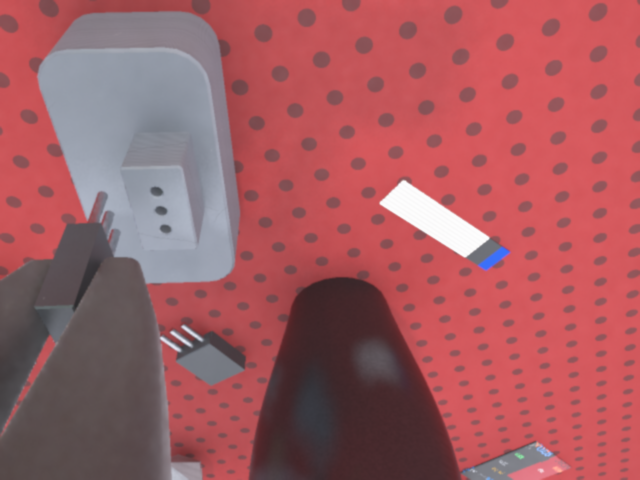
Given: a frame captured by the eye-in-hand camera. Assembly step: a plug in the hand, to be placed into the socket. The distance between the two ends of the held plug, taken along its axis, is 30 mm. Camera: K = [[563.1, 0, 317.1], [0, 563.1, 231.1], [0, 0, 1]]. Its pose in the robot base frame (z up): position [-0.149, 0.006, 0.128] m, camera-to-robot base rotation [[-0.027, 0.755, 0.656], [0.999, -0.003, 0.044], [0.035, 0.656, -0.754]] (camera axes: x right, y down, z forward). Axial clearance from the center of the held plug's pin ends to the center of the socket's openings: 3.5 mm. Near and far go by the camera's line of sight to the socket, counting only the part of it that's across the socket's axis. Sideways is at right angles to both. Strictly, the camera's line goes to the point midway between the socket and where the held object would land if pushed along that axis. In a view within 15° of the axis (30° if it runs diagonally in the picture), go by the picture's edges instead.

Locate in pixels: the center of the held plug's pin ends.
(109, 214)
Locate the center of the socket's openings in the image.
(160, 211)
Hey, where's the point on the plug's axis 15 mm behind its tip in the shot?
(91, 269)
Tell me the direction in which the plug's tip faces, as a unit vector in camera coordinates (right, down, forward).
[-0.05, -0.70, 0.72]
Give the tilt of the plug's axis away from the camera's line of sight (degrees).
45
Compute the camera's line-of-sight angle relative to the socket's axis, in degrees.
41
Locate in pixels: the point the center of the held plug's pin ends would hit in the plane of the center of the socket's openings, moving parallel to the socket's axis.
(113, 203)
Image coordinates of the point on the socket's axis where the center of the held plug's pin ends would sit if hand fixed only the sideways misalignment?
(158, 222)
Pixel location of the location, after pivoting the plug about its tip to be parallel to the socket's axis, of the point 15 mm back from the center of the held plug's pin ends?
(89, 265)
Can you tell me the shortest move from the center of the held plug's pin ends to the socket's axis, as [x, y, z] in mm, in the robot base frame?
[2.2, 9.4, 0.0]
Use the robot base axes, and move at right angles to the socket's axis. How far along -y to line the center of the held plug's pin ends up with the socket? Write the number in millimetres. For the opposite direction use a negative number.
-9
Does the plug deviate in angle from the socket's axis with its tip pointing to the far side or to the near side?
Near side
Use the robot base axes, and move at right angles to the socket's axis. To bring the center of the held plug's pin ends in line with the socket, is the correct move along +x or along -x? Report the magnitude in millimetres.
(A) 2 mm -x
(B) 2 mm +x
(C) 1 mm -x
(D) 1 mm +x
B
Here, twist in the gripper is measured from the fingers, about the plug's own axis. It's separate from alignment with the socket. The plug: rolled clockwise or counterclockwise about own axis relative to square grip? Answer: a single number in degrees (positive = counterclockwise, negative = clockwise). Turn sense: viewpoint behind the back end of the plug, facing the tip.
0
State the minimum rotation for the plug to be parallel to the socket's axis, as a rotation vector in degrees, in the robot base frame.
[1, -3, 0]
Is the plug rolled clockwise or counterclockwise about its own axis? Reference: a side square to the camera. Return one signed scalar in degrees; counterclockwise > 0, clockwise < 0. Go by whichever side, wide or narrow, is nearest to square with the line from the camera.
27
